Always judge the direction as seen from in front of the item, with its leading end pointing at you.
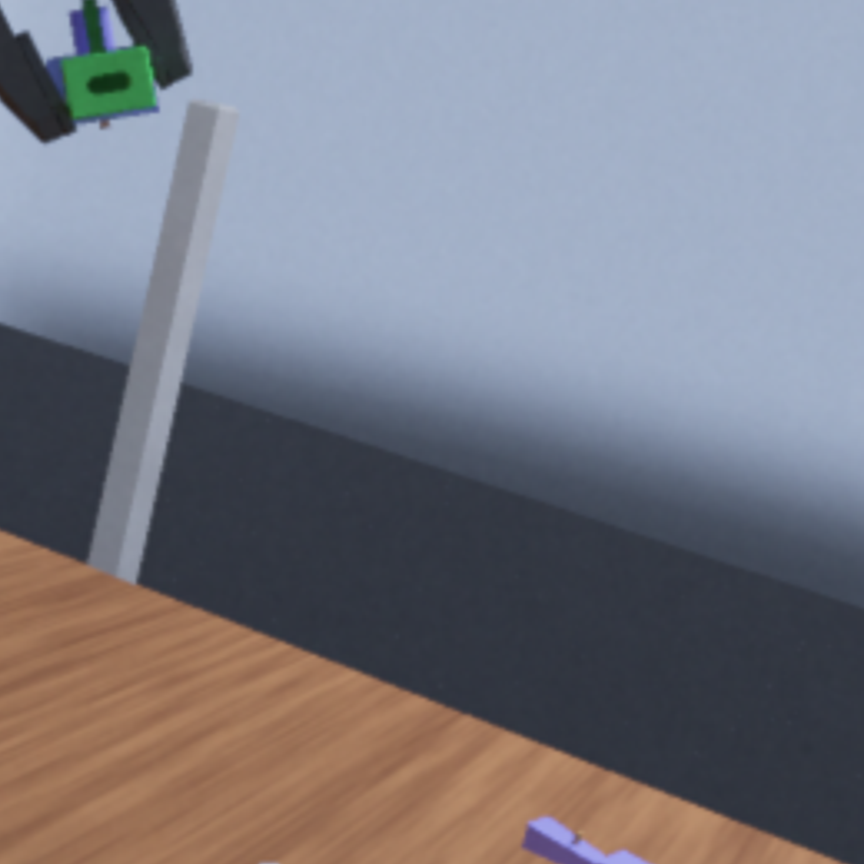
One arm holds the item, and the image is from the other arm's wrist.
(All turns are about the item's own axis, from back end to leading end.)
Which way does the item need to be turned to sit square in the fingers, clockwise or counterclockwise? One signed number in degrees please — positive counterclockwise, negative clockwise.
16
